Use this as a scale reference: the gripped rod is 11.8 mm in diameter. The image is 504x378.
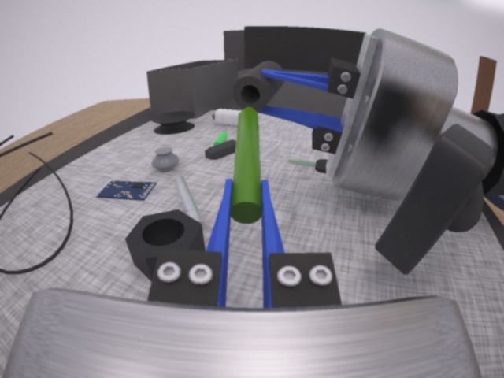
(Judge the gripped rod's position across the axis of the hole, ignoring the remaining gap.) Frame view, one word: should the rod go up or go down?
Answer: up
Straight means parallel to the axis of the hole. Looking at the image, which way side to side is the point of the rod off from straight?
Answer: Left
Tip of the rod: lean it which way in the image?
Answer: Right
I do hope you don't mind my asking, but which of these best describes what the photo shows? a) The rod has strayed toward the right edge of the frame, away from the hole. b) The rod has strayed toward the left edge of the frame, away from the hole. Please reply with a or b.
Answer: a
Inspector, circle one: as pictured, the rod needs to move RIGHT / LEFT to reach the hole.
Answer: Left
